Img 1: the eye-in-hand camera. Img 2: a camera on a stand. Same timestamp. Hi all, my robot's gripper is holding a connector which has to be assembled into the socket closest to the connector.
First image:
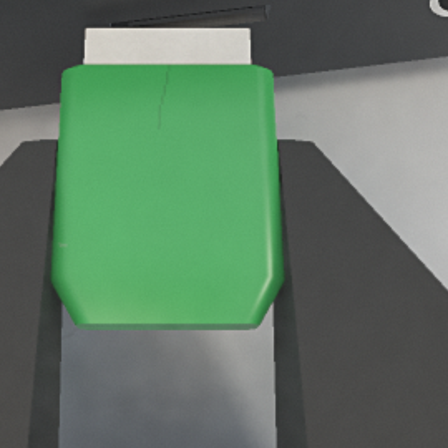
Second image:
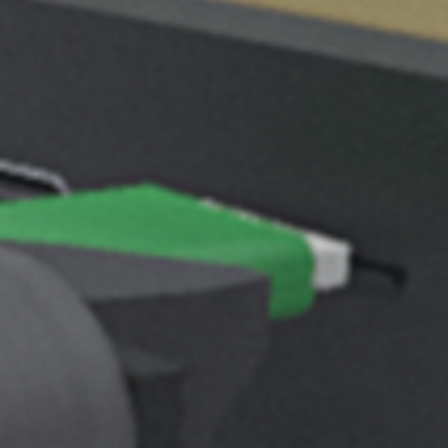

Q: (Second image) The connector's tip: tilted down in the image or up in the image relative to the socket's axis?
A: down
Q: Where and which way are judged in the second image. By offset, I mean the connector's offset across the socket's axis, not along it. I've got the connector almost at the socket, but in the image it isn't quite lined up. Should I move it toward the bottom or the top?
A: bottom
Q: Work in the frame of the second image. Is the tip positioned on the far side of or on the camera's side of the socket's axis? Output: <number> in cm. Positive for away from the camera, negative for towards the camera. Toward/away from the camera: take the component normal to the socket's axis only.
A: 0.3
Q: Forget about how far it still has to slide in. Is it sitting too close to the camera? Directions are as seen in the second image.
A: No
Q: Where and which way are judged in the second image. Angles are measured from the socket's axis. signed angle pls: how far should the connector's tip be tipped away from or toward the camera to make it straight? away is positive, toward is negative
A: +6°
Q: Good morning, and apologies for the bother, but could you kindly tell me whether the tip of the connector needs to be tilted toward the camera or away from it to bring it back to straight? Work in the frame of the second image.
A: Away
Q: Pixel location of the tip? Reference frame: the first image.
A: (167, 34)
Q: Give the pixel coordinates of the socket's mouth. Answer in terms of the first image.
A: (190, 21)
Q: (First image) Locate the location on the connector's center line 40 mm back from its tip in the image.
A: (167, 290)
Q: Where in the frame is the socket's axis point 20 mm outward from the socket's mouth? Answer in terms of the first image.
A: (208, 137)
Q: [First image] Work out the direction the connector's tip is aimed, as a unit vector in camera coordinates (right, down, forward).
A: [0.00, -0.95, 0.33]
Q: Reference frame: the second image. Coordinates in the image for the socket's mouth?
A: (318, 267)
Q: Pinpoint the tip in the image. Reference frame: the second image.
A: (273, 241)
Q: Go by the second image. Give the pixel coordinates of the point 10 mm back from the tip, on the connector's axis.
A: (208, 250)
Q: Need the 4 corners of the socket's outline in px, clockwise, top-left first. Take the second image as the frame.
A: (236, 226), (407, 268), (405, 309), (234, 266)
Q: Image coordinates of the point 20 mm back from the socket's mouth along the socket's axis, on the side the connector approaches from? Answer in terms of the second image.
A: (204, 299)
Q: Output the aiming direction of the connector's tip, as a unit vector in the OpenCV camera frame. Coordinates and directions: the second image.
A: [0.79, -0.14, 0.59]
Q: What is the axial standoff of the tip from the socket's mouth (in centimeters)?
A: 0.3 cm
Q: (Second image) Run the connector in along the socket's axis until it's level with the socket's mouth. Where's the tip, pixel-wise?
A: (292, 236)
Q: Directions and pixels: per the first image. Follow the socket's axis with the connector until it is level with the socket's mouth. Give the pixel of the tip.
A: (164, 15)
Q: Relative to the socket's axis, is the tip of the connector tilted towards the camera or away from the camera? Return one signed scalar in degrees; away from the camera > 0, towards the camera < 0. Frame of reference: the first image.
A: 3
